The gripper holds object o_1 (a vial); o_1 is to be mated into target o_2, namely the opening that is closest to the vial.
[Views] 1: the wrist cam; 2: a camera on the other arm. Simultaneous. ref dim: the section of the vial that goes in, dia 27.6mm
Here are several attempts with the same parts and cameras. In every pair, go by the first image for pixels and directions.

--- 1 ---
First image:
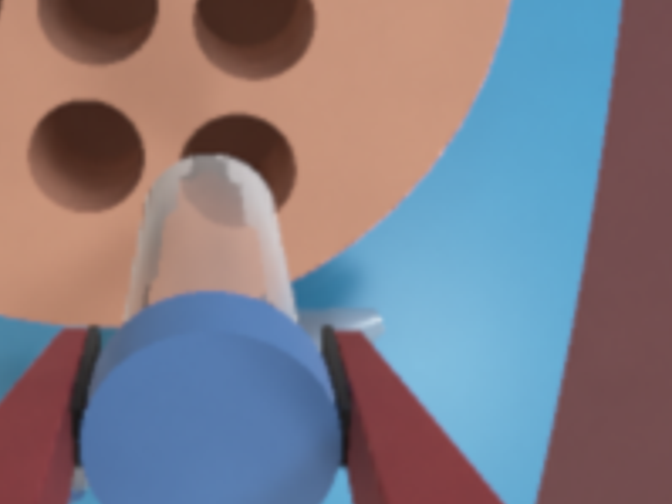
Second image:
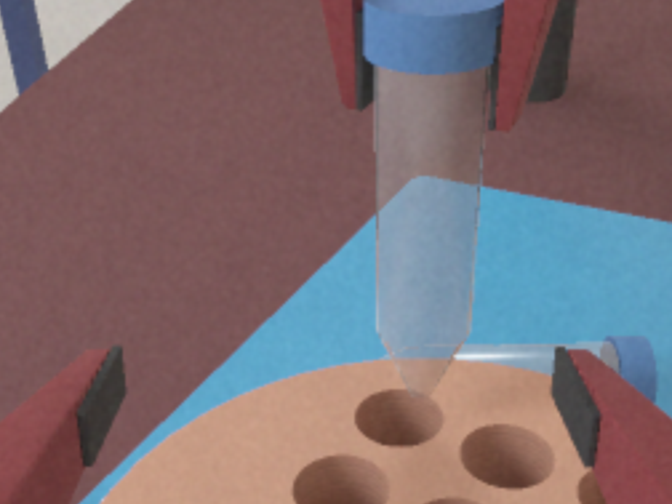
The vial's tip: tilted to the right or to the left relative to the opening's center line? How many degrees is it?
0.0°
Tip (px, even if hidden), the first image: (208, 185)

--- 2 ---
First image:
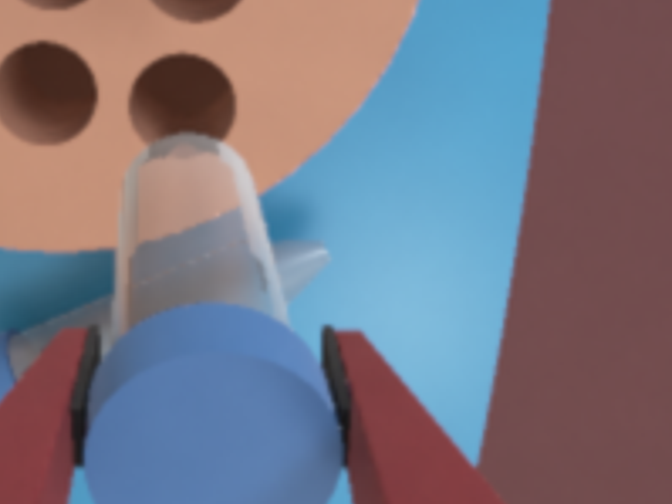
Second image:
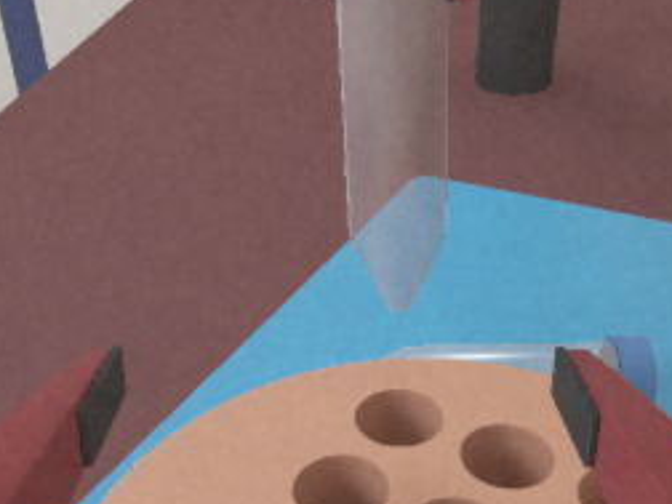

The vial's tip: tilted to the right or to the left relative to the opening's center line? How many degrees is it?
Left, 3.2°

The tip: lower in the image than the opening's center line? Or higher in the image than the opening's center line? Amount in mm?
Lower, 2.4 mm
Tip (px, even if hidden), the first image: (183, 158)

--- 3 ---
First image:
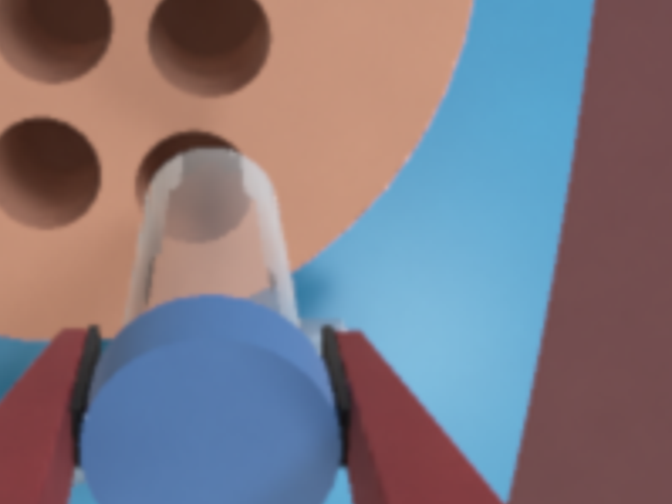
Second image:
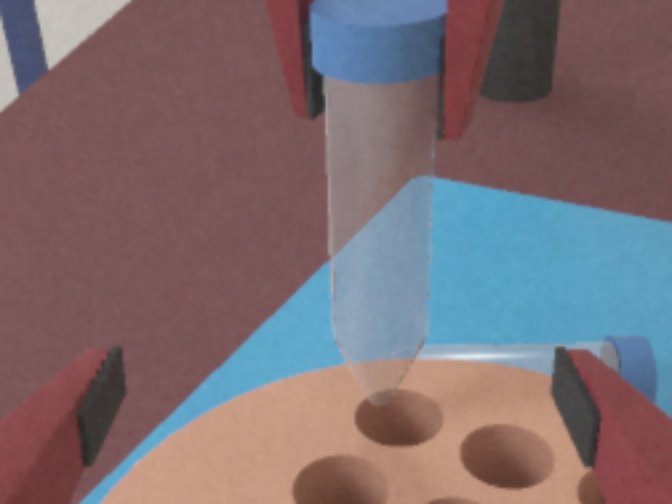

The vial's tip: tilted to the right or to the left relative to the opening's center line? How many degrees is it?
0.0°

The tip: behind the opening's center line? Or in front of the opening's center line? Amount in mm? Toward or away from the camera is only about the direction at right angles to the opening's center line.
In front, 6.2 mm
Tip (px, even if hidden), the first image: (211, 176)

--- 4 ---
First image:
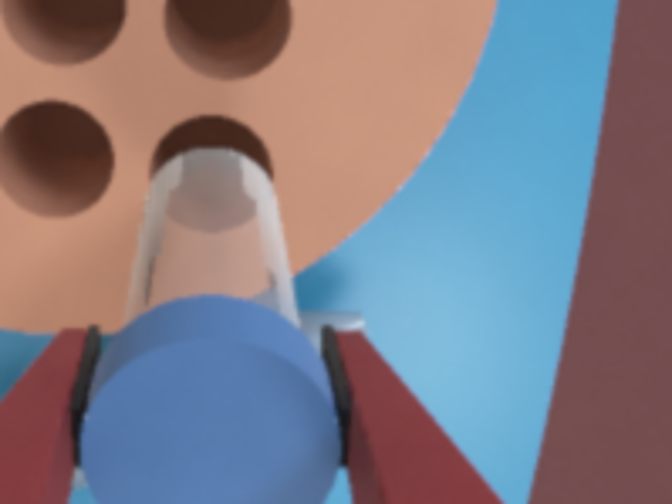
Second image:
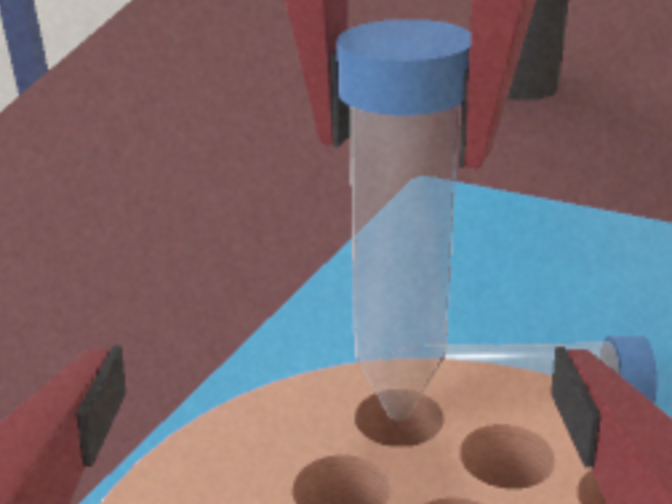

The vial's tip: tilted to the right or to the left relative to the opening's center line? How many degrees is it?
0.0°

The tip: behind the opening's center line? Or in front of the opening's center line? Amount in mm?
0.0 mm
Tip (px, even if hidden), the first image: (211, 176)

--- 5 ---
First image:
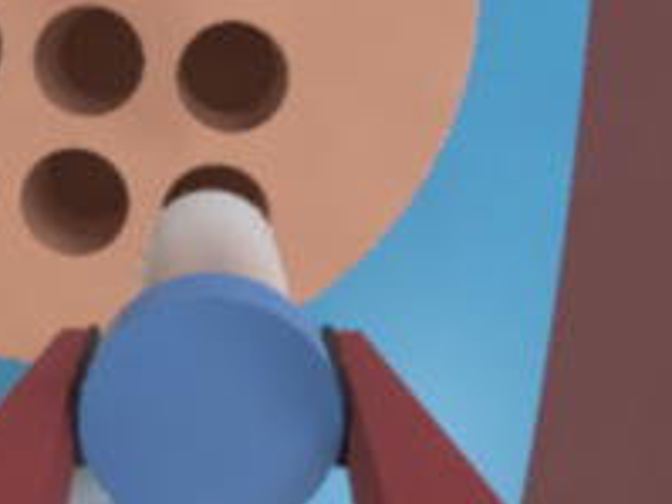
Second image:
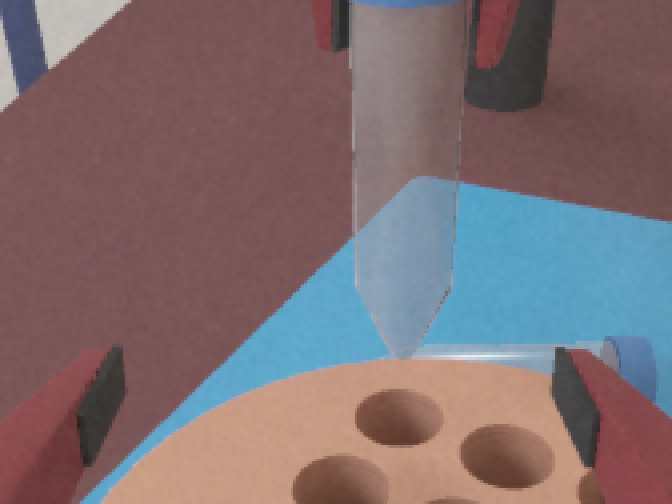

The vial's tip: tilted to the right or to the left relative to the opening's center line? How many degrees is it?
0.0°

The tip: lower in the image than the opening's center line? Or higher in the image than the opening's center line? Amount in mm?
Higher, 2.1 mm
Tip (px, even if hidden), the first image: (209, 232)
